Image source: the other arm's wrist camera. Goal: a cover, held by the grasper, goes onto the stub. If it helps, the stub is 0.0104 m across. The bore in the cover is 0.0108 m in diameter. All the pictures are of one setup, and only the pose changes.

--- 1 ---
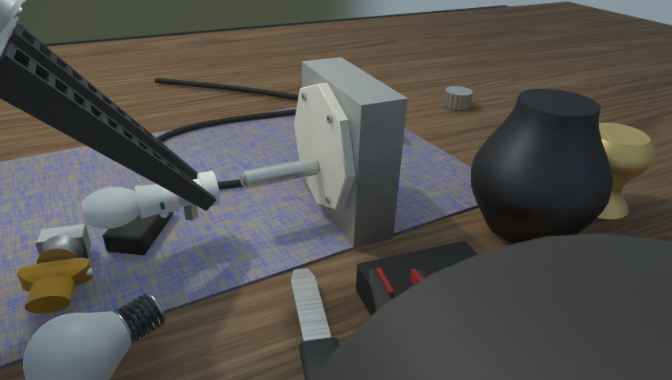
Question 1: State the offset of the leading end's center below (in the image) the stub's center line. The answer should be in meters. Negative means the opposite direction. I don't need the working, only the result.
0.0014

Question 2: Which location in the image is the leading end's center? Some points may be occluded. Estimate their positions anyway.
[215, 187]

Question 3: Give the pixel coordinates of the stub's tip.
[241, 180]

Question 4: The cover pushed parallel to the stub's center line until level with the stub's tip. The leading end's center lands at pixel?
[241, 182]

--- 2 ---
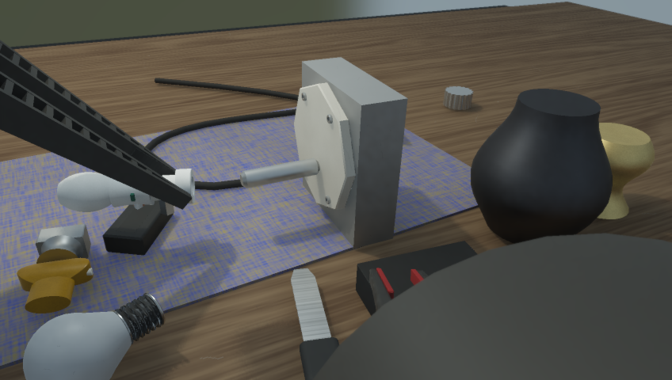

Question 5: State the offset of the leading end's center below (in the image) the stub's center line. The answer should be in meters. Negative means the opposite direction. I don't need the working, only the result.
-0.0019

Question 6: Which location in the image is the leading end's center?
[192, 186]

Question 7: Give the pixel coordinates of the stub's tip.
[241, 180]

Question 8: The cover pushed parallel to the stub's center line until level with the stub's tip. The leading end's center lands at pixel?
[241, 177]

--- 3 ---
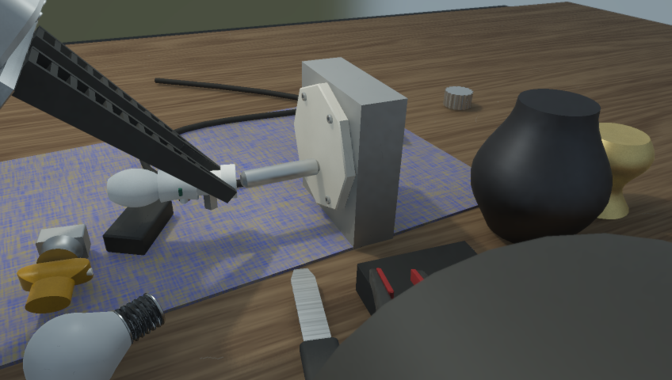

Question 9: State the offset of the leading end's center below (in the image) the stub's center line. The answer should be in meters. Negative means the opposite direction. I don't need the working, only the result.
-0.0001

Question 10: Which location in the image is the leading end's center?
[236, 181]

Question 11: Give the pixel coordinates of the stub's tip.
[241, 180]

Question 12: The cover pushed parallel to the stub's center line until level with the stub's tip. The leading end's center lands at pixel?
[241, 180]

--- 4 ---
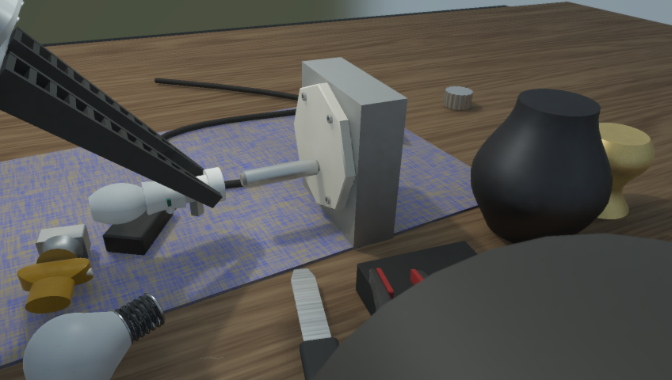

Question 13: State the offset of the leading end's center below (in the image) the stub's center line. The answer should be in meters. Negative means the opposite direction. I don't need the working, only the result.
0.0000

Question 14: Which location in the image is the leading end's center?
[221, 184]

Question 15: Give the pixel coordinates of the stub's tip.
[241, 180]

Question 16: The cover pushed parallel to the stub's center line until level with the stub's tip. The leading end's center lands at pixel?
[241, 180]

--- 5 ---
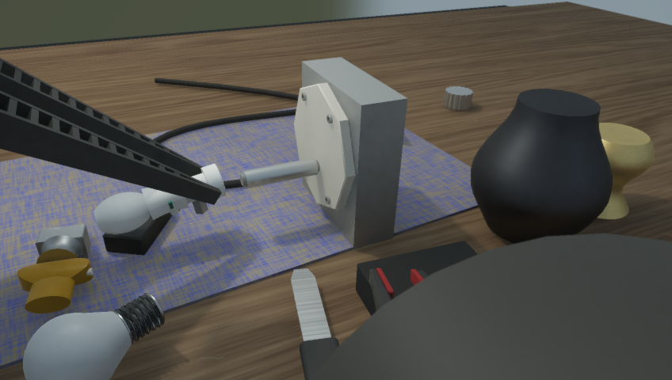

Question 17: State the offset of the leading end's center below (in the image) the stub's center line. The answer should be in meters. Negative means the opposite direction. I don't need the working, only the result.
-0.0027

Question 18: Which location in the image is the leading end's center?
[220, 179]

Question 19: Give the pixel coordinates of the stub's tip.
[241, 180]

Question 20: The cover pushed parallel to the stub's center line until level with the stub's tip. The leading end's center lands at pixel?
[239, 176]

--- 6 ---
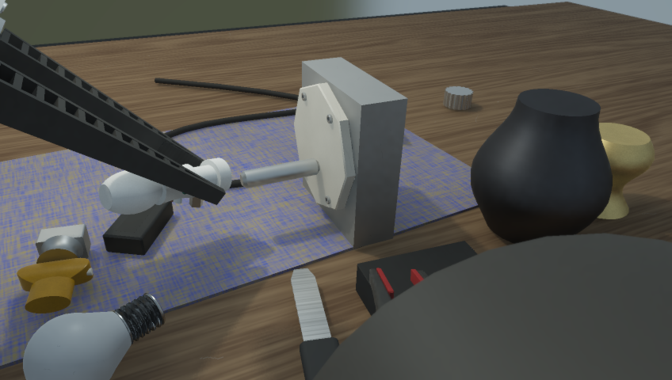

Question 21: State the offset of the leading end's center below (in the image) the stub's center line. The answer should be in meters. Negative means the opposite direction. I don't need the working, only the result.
-0.0052

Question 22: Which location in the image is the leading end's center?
[220, 174]

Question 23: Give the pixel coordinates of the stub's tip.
[241, 180]

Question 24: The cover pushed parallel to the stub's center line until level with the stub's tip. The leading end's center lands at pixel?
[239, 171]

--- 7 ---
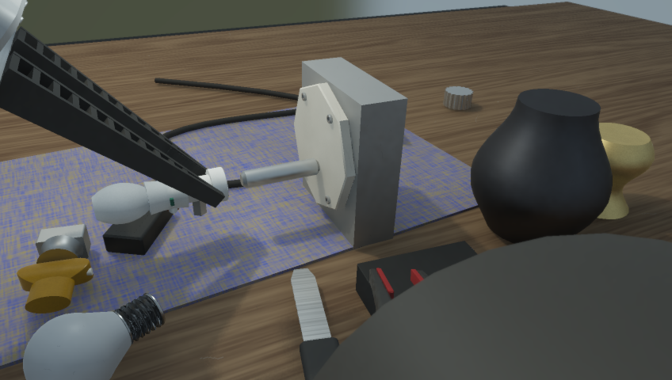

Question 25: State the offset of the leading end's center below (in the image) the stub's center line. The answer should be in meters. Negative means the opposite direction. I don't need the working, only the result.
0.0001

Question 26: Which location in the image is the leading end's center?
[224, 183]

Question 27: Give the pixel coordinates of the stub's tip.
[241, 180]

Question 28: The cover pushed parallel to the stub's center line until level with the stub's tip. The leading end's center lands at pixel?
[241, 180]

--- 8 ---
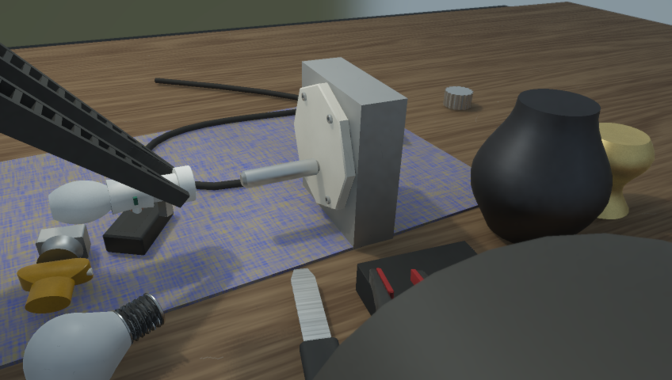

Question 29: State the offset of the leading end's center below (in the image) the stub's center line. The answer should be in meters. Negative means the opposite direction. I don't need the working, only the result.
-0.0036

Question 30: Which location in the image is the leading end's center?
[191, 183]

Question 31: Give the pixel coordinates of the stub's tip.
[241, 180]

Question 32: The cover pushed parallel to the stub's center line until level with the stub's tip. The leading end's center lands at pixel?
[242, 173]
